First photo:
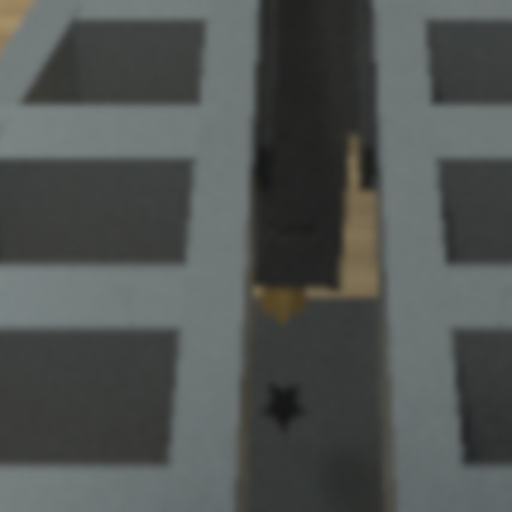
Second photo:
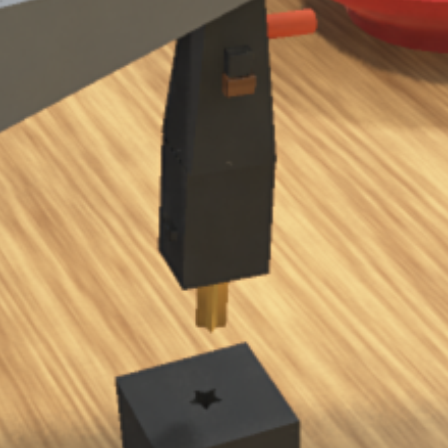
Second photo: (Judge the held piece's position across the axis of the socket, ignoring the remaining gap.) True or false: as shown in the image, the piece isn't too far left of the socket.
True
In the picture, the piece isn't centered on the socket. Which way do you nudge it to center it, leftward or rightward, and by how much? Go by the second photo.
Leftward, 1.3 mm
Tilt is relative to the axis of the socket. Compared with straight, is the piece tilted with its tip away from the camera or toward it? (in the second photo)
It's tilted with its tip away from the camera.
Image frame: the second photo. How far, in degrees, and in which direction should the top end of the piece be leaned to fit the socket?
5.0° to the left
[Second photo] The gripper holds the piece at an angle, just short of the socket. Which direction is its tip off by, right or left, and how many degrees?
Left, 5.0 degrees
